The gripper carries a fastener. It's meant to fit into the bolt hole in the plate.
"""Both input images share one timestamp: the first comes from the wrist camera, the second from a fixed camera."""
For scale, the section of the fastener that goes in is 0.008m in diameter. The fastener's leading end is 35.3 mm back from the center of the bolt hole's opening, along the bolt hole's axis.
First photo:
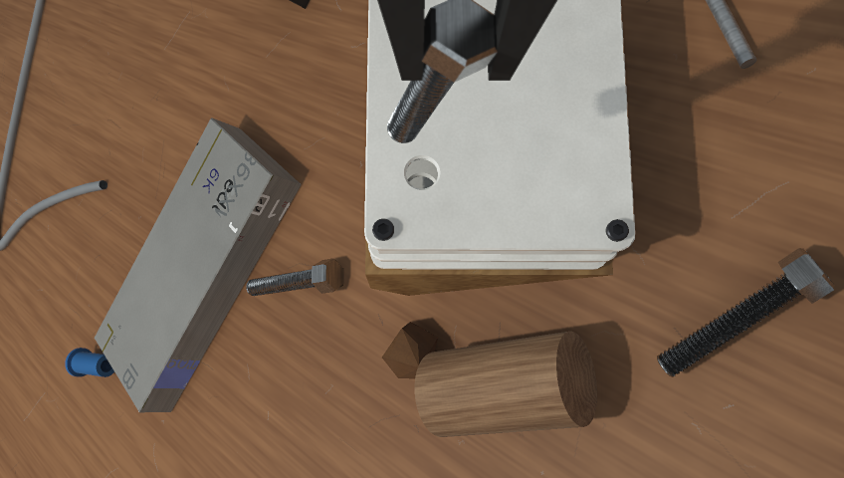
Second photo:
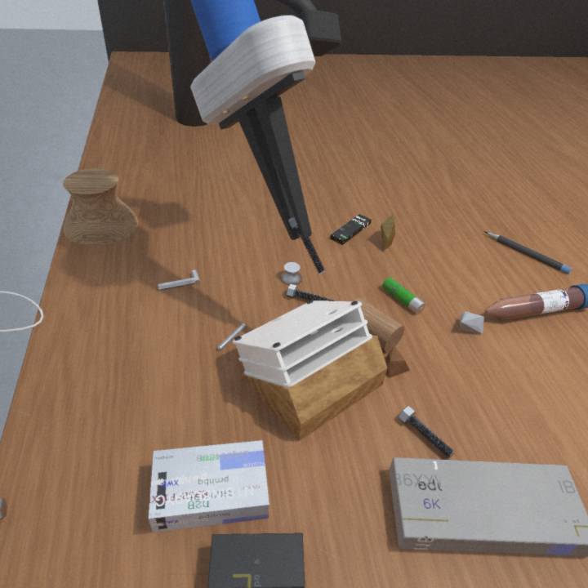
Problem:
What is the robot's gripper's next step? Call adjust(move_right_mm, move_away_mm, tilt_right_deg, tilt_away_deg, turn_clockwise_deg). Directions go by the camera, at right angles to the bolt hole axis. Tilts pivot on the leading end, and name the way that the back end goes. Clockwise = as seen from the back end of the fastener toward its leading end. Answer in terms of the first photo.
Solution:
adjust(5.2, 0.0, -14, 0, 0)
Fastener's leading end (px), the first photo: [402, 128]
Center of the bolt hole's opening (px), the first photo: [422, 172]
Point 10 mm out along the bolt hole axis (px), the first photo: [422, 161]
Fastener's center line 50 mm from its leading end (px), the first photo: [464, 29]
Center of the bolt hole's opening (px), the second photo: [331, 311]
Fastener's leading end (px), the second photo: [322, 272]
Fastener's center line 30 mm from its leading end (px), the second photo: [306, 240]
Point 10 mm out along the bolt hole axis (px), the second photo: [327, 301]
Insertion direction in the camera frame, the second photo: [0.32, 0.92, 0.21]
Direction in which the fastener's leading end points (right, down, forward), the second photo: [0.44, 0.90, 0.01]
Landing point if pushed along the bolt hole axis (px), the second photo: [335, 312]
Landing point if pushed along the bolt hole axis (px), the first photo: [404, 172]

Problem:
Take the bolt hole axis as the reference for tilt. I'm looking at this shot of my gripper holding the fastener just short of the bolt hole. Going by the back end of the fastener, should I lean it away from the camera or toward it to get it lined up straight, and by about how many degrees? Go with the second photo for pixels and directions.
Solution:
Toward the camera, 11°

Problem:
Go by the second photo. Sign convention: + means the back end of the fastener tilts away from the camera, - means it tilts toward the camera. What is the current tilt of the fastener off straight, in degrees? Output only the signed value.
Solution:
+11
